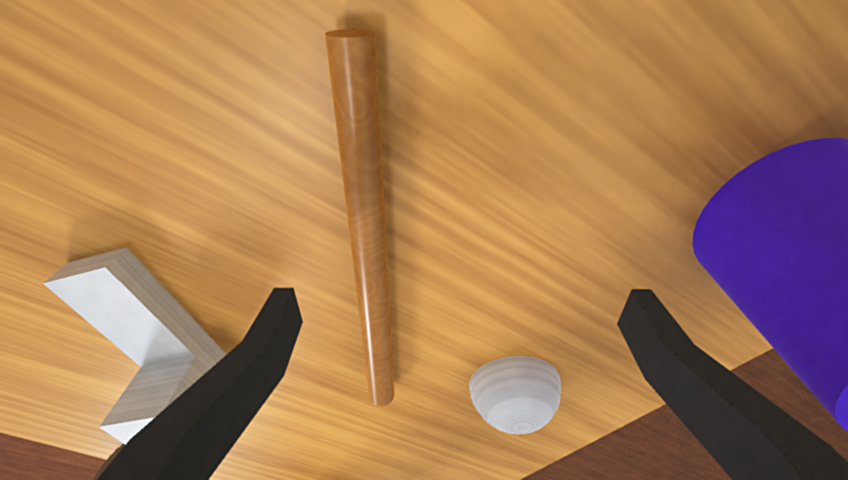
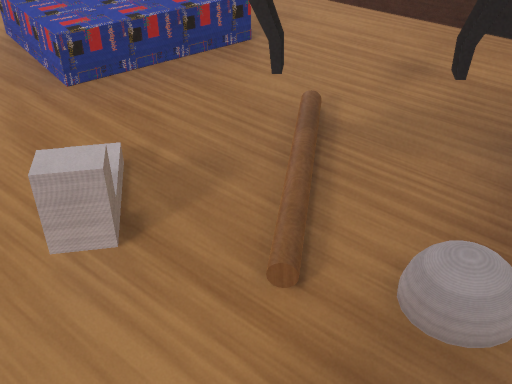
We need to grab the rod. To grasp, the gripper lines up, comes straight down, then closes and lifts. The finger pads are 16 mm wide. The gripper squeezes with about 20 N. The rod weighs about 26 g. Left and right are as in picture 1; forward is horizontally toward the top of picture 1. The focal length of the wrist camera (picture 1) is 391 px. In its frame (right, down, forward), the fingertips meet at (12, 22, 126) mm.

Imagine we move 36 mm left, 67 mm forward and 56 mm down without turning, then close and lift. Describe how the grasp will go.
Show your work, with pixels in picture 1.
Open fingertips: (199, 45) and (509, 44)
Their height above the table: 6 mm
Way in: clear.
The fingers overlap it by 11 mm from their tips.
Width at the pads: 15 mm
Once gripped, the pads press on it head-on.
Weight: about 26 g
Center of mass: (371, 272), 99 mm horizontally from the middle of where it's gripped
The pads can hold that.
Answer: It's held firmly, and lifts cleanly.

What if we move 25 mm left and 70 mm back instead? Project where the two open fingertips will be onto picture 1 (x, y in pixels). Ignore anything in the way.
(271, 418) and (515, 421)

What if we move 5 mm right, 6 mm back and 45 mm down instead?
(342, 239) and (589, 240)
